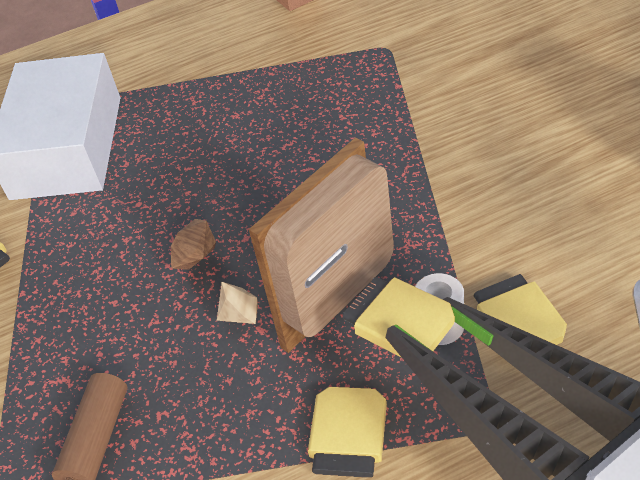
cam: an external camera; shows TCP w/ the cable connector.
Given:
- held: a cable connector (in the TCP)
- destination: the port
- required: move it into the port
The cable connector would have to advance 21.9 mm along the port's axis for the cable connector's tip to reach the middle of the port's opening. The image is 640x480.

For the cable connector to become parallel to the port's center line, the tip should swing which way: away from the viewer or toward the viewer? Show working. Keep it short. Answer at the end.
If it were straight, the cable connector would be seen about 63° from end-on
It's seen about 66° from end-on
Its back end leans 66 - 63 = 3° away from the viewer, so its tip points toward the viewer
Answer: Away
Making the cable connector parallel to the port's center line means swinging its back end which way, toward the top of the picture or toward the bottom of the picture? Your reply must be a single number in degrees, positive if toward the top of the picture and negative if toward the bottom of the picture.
-6
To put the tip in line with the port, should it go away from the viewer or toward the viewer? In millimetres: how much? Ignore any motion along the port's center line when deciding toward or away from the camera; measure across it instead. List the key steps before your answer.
Tip at (359, 297), port at (326, 265)
Gap along the axis ≈ 21.9 mm
Pushed straight in, it lands at (329, 278)
Its miss has a component of 9.2 px away from the viewer
Scale that way ≈ 0.9 px/mm
Offset = 9.2 / 0.9 = 10.2 mm
Answer: 10.2 mm toward
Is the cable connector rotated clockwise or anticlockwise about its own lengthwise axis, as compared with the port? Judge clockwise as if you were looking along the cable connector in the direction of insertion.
Clockwise
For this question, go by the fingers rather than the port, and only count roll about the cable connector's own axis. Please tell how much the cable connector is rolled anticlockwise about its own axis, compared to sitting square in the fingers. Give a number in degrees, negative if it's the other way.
+19
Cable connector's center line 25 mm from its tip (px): (399, 316)
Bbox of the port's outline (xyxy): [305, 243, 346, 288]
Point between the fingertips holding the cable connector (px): (417, 316)
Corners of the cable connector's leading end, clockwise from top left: (376, 274), (376, 282), (342, 320), (342, 313)
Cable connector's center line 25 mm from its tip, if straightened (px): (396, 320)
